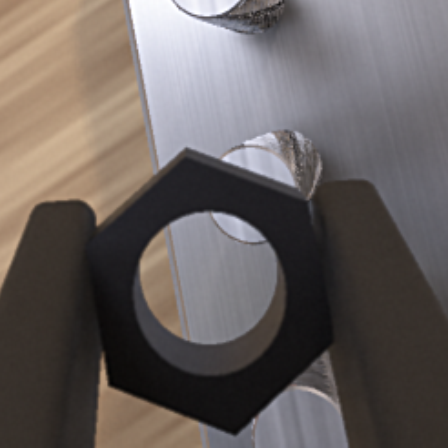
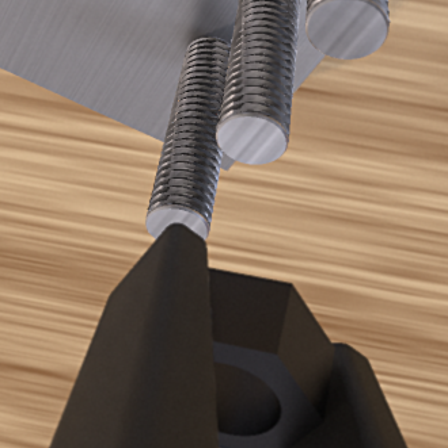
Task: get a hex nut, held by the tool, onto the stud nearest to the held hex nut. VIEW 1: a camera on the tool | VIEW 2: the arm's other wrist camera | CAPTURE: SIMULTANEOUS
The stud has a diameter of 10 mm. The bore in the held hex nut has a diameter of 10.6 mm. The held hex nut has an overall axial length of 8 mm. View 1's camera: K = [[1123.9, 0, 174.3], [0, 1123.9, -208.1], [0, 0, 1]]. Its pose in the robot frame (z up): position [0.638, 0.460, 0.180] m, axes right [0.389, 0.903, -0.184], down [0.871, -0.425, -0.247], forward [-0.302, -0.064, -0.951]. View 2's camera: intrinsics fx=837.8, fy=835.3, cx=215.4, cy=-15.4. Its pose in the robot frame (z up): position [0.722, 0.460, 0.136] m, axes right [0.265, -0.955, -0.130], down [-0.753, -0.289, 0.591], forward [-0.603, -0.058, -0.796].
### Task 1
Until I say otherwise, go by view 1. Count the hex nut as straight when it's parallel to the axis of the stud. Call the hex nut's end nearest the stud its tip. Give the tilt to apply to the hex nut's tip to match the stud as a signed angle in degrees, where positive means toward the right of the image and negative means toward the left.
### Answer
+9.5°
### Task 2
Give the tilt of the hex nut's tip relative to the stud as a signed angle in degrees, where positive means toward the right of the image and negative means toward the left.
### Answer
-9.5°
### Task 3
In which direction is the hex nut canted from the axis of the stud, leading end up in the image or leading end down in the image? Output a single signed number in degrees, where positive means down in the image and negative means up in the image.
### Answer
-1.4
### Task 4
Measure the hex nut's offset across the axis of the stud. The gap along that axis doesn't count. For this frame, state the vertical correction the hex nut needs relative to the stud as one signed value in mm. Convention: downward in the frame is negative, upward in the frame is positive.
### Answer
+3.1 mm
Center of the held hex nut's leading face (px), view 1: [208, 269]
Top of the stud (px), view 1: [251, 194]
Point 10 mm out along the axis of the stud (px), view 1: [238, 204]
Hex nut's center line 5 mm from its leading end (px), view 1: [209, 282]
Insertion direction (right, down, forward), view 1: [0.18, 0.25, 0.95]
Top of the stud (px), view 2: [251, 141]
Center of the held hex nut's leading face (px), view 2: [245, 326]
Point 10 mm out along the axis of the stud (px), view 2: [243, 201]
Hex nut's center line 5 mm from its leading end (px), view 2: [234, 368]
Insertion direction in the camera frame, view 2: [0.13, -0.59, 0.80]
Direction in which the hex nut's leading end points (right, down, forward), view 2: [0.24, -0.48, 0.85]
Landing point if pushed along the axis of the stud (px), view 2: [267, 130]
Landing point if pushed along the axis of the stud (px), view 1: [251, 226]
